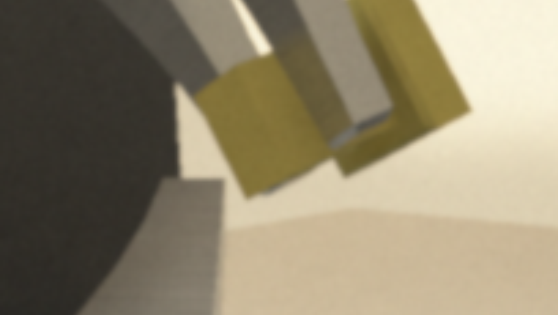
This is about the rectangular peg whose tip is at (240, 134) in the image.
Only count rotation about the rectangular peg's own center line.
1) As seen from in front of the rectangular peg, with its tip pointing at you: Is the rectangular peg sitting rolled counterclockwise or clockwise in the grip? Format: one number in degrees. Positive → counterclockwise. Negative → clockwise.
-3
